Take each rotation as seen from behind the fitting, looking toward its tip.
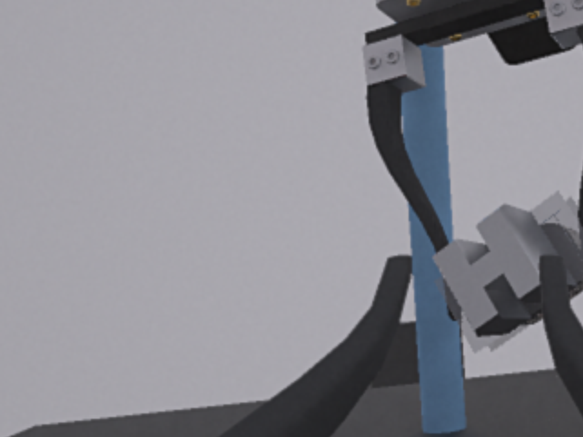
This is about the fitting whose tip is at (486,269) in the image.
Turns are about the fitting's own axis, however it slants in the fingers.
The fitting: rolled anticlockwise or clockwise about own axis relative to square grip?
clockwise
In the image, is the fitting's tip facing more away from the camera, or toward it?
toward
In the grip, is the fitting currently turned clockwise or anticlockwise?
clockwise
